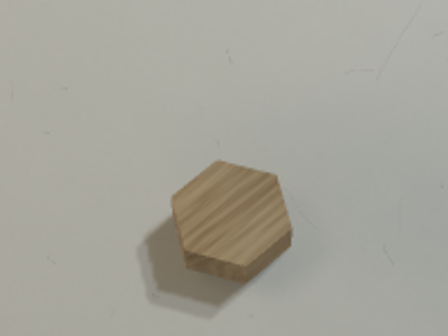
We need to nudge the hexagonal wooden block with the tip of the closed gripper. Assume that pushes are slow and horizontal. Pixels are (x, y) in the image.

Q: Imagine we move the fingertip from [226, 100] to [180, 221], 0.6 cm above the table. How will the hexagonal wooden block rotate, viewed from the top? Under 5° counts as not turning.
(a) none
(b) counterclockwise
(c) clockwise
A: b
